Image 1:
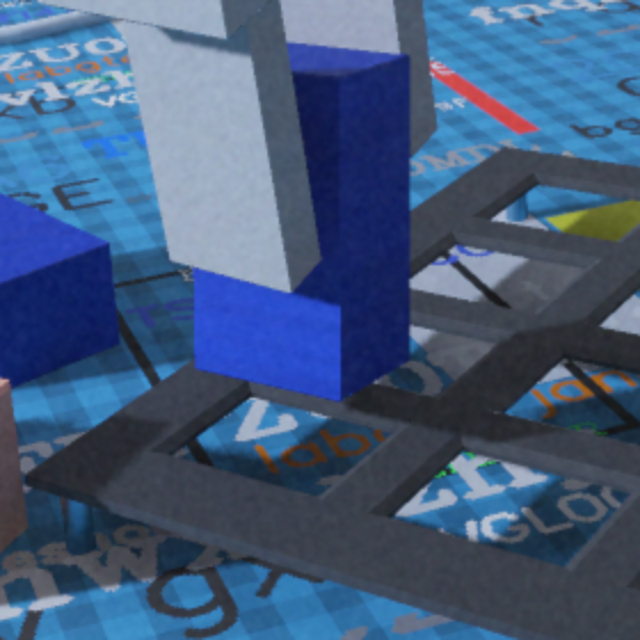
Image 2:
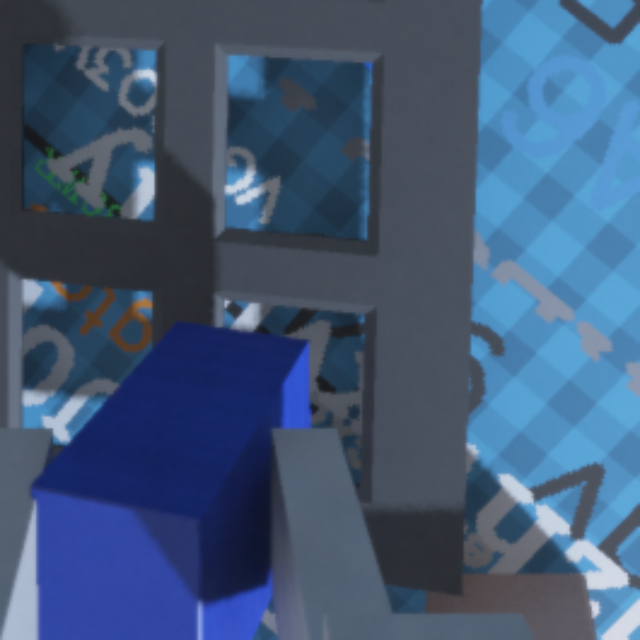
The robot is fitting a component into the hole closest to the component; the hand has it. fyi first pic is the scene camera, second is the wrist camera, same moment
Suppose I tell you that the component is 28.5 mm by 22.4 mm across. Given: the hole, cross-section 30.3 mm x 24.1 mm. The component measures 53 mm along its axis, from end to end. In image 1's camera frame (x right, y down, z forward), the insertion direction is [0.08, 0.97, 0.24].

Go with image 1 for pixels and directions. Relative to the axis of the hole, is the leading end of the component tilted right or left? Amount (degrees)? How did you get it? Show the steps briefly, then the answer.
Leading end at (303, 365)
50 mm back along its center line: (301, 71)
If it were straight, that would be at (279, 81)
The difference has a component of 22.7 px right
At about 6.15 px/mm, that's 22.7 / 6.15 = 3.7 mm
Its back end leans asin(3.7 / 50) = 4° that way, so its leading end points left
Answer: Left, 4 degrees

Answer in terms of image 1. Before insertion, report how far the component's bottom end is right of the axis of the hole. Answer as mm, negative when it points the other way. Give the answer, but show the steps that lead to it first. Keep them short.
Leading end at (303, 365), hole at (282, 435)
Gap along the axis ≈ 10.0 mm
Pushed straight in, it lands at (307, 420)
Its miss has a component of 27.0 px right
Scale that way ≈ 5.97 px/mm
Offset = 27.0 / 5.97 = 4.5 mm
Answer: +4.5

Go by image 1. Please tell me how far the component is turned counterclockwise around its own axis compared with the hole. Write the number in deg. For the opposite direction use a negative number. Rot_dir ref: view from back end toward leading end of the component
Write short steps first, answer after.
Across its leading end, its midline runs from (233, 350) to (376, 381)
Matched to the hole, that would run from (234, 349) to (375, 382)
So it's rolled about 1° counterclockwise
Answer: +1

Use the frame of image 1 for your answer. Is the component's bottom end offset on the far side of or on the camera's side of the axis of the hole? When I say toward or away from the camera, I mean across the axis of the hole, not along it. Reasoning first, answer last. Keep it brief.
Image 1: leading end at (303, 365), hole at (282, 435)
Image 2: leading end at (243, 414), hole at (290, 395)
Let g be the gap along the axis, d the offset away from image 1's camera, and s the offset to the right in image 1
s ≈ 4.5 mm
In image 1 it looks 11.0 mm out along the axis: 0.88 g + 0.47 d = 11.0
In image 2 it looks -6.5 mm across the axis (right is positive): -0.64 d - 0.77 s = -6.5
Solving: g = 10.0 mm, d = 4.7 mm
Answer: Far side

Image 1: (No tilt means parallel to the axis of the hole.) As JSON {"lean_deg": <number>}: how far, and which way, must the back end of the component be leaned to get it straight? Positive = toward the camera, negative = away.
{"lean_deg": 6}

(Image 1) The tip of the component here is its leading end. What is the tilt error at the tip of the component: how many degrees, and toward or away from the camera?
6° toward the camera
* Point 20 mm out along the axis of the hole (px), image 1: (272, 325)
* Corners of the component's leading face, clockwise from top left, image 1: (195, 369), (270, 332), (410, 361), (340, 402)
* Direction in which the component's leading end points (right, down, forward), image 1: [0.01, 0.99, 0.13]
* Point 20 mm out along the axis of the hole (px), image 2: (273, 456)
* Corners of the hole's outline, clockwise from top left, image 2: (222, 302), (364, 316), (359, 490), (219, 471)
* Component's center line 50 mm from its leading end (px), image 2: (121, 603)
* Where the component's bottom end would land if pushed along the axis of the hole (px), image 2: (252, 386)
